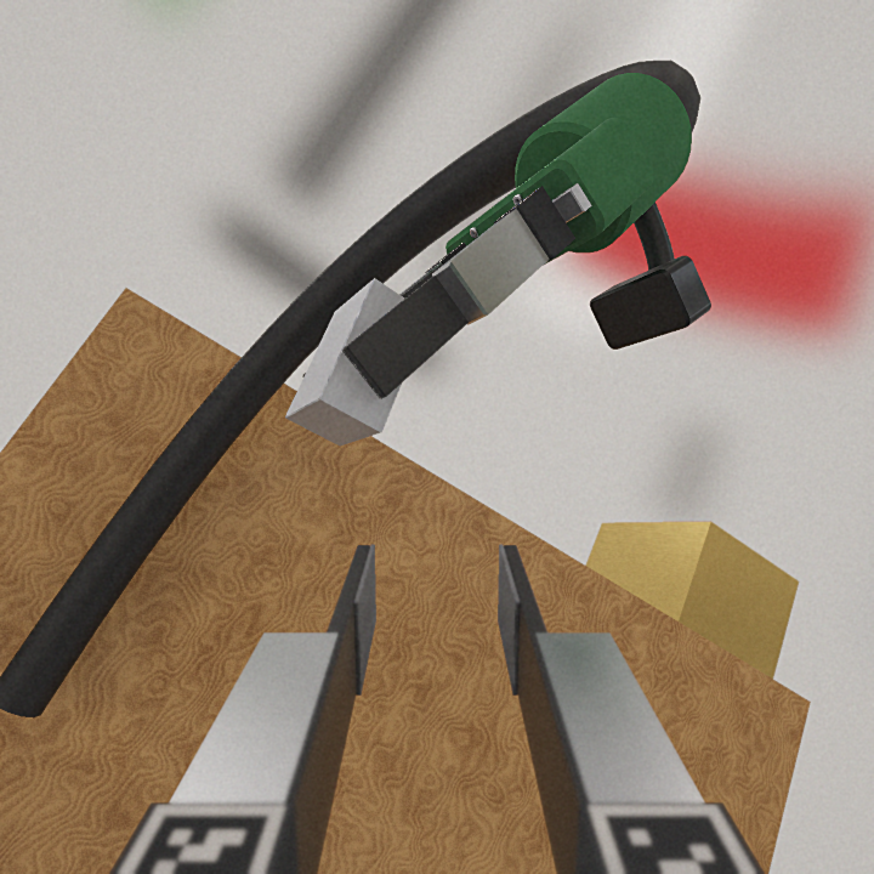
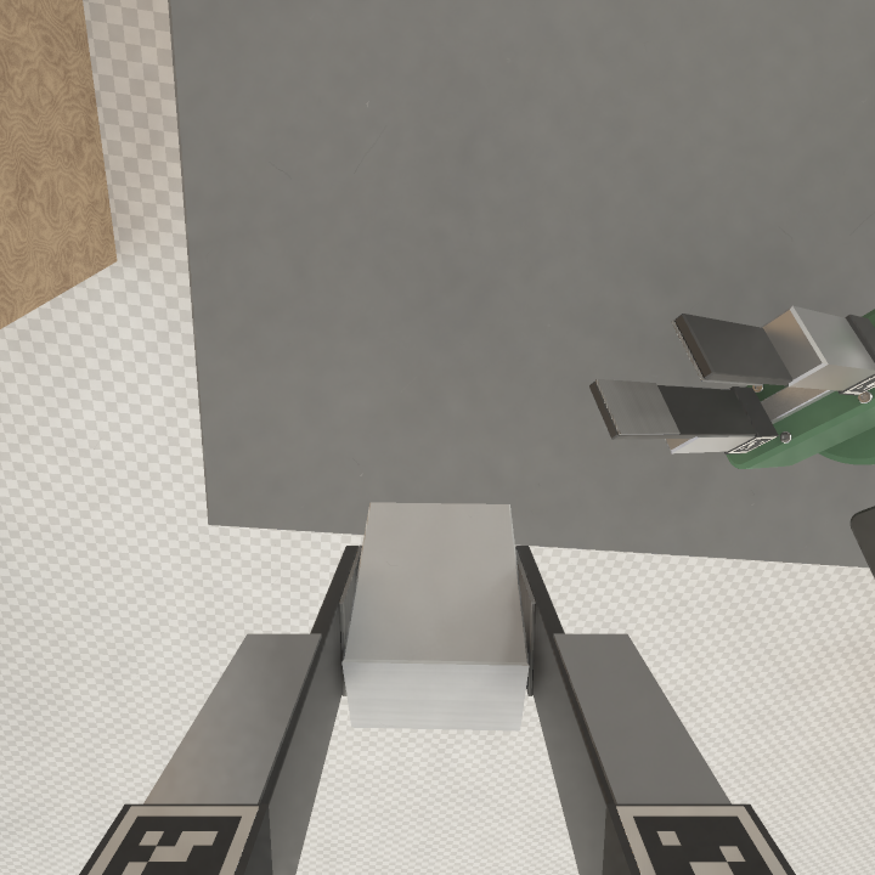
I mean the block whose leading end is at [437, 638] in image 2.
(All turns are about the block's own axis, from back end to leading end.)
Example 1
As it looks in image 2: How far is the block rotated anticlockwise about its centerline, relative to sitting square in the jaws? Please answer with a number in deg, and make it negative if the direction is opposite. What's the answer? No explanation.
-1
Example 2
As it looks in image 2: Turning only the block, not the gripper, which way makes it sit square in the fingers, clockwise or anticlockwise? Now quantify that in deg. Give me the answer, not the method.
1° anticlockwise
